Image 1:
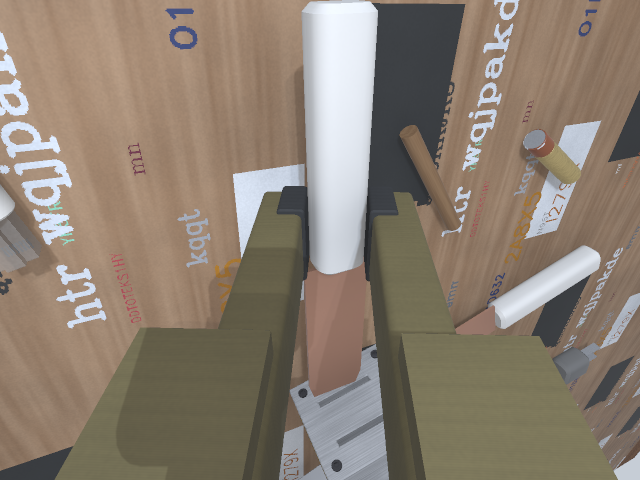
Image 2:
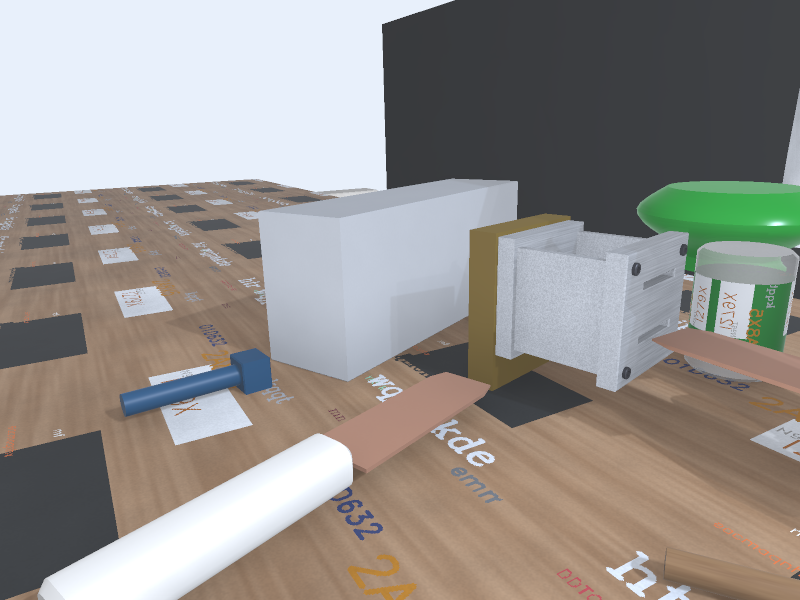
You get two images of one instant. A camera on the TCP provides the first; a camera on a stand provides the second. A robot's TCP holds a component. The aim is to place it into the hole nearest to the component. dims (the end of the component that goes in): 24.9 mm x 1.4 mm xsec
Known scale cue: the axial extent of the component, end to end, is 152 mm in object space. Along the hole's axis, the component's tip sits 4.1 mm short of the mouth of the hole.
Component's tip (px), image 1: [334, 388]
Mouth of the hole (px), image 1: [344, 390]
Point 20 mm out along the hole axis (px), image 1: [336, 366]
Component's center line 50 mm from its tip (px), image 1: [335, 307]
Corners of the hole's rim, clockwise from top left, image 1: [317, 402], [367, 374], [370, 379], [320, 407]
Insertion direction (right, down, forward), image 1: [0.21, 0.76, 0.62]
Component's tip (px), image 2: [669, 333]
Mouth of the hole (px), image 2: [654, 332]
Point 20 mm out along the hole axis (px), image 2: [713, 345]
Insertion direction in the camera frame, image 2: [-0.70, -0.19, 0.69]
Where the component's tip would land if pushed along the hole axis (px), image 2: [658, 331]
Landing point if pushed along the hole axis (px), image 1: [336, 393]
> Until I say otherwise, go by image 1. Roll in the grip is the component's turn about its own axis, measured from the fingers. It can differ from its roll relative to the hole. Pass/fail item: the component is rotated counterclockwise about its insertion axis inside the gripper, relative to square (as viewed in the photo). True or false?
True
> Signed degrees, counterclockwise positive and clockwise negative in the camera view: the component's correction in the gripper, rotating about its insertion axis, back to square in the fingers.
-26°
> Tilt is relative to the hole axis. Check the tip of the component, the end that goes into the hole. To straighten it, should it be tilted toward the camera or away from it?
Away from it
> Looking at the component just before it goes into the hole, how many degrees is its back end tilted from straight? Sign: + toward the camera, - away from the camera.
-2°
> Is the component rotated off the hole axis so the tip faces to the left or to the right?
Left
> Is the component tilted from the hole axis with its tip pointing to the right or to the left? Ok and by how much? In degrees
Left, 12°
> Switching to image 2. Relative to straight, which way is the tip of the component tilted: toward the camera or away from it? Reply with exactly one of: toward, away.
away
